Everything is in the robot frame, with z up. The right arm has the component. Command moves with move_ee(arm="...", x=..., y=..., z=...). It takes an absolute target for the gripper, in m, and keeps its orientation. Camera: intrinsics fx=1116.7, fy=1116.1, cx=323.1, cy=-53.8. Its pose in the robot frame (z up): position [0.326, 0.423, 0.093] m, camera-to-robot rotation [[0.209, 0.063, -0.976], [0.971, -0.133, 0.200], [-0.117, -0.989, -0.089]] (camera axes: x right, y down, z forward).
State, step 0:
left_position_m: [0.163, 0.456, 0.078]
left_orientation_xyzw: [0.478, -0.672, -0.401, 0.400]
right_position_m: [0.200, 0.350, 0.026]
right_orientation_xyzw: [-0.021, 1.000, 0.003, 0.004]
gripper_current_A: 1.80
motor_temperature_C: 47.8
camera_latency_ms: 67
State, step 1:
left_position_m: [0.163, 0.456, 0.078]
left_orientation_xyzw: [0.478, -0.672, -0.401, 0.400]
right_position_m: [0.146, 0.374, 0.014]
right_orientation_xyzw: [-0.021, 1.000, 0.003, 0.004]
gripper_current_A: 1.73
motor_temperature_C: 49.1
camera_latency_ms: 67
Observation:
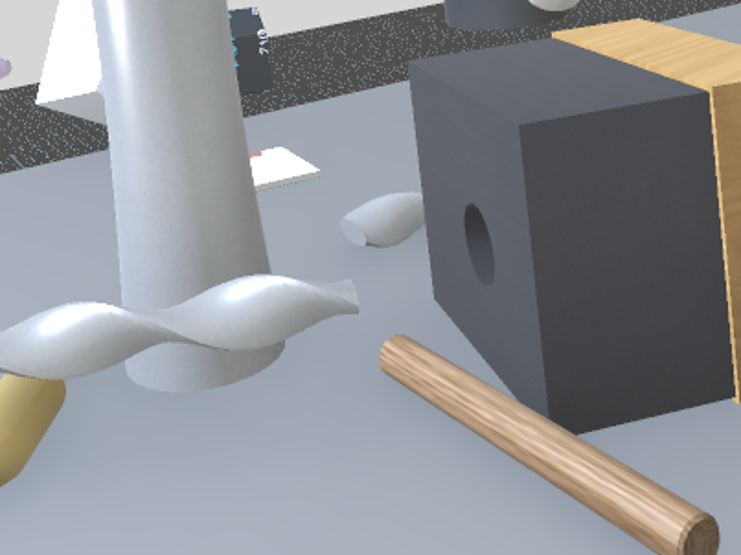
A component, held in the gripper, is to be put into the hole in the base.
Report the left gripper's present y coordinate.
0.456 m
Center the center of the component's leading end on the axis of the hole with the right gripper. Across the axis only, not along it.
move_ee(arm="right", x=0.145, y=0.374, z=0.018)
